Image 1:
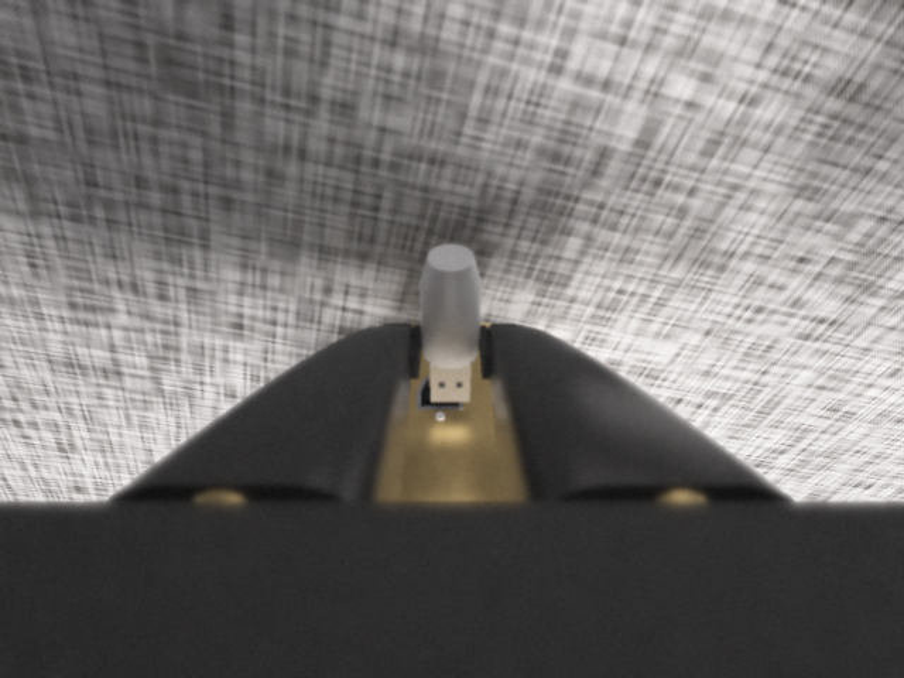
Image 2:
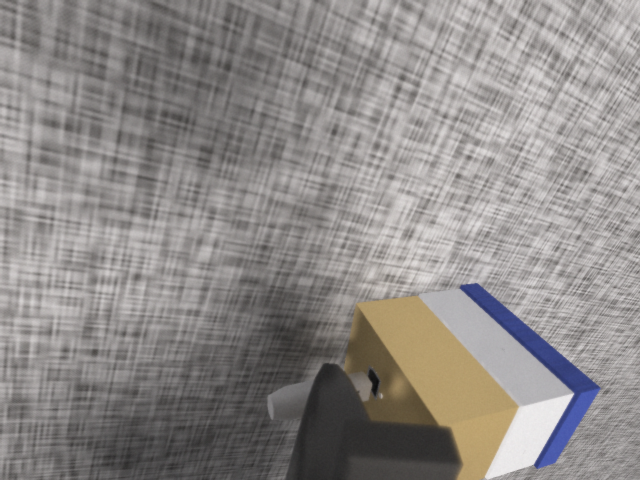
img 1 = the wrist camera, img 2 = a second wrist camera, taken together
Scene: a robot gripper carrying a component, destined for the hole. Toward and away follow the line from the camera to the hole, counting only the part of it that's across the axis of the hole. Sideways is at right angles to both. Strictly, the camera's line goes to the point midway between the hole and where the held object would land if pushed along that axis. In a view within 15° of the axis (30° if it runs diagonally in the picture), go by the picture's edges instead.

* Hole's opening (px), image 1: [440, 392]
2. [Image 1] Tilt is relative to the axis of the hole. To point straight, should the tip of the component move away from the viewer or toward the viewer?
toward
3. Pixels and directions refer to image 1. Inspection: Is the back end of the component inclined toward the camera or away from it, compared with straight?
The back end is inclined 3° toward the camera.
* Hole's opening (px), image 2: [372, 381]
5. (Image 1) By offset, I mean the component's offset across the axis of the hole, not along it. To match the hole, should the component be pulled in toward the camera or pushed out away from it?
Pushed out
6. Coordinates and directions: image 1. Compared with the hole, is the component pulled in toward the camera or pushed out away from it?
Pulled in
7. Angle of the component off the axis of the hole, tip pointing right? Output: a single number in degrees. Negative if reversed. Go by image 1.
0
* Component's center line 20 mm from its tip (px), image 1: [450, 321]
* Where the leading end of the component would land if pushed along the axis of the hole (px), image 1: [450, 401]
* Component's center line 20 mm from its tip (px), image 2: [313, 397]
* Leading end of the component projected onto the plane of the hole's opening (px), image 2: [377, 382]
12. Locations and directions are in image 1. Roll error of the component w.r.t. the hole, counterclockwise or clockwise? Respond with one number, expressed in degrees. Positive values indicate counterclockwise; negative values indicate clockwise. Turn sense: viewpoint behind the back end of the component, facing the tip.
-1
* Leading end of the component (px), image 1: [450, 388]
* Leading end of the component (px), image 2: [366, 384]
